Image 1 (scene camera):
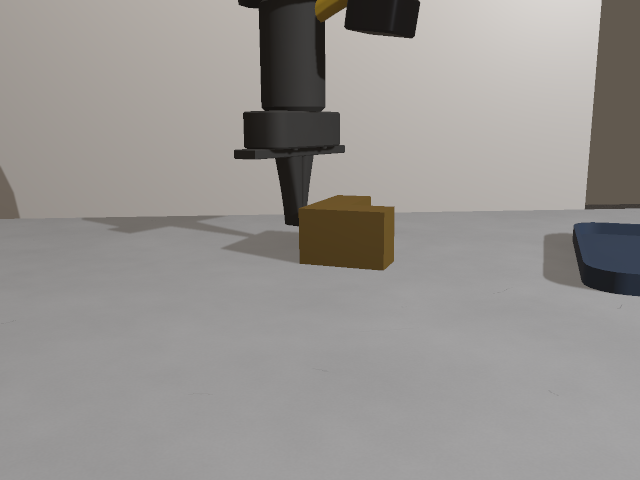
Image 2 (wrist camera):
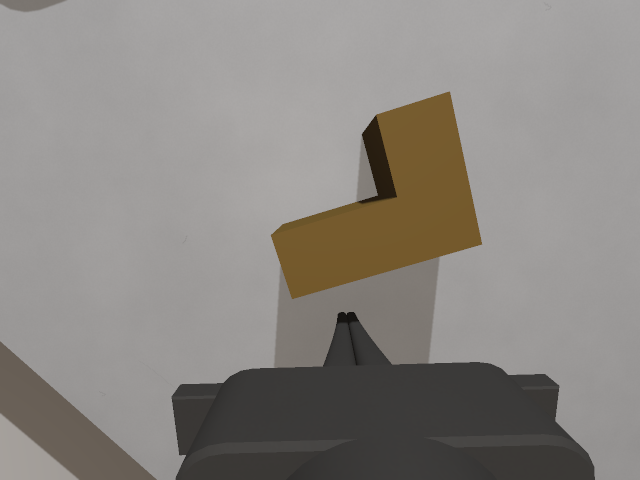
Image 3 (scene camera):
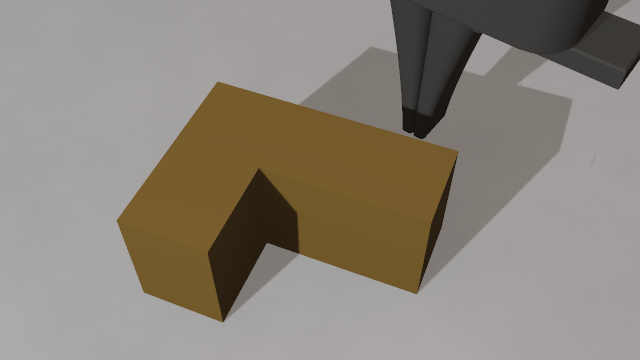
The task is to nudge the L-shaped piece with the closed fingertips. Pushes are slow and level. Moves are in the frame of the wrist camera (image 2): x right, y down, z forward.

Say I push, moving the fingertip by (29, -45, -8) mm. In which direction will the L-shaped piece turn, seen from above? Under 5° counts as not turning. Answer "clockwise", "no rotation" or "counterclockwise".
counterclockwise

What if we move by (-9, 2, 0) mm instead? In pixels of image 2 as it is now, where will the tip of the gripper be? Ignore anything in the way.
(326, 330)

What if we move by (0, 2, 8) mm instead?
(345, 324)

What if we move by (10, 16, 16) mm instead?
(363, 348)

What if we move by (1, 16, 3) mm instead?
(348, 357)

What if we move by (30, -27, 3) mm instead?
(411, 267)

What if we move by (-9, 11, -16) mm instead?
(326, 365)

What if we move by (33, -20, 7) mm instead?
(413, 280)
